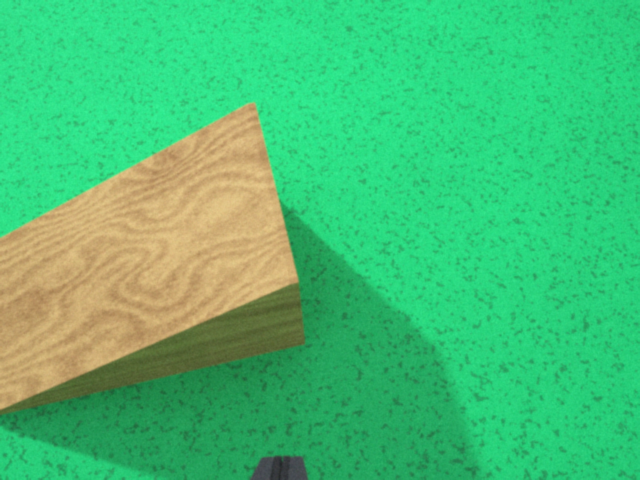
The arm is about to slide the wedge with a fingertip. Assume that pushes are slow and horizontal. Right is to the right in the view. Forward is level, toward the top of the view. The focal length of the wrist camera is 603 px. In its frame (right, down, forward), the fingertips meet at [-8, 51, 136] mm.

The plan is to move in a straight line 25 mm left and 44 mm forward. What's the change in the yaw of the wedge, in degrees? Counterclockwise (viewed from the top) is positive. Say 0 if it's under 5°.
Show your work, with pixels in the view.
The push goes from [282, 463] to [191, 286].
In the view, it goes mostly up.
The center of mass is at [177, 261]. Projected to the push's height, it's at [163, 232].
The push's line passes through the center of mass.
Pushing up, through the center of mass, slides it with almost no turn.
Answer: 0

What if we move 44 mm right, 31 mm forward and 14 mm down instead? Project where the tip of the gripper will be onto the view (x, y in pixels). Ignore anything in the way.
[452, 349]
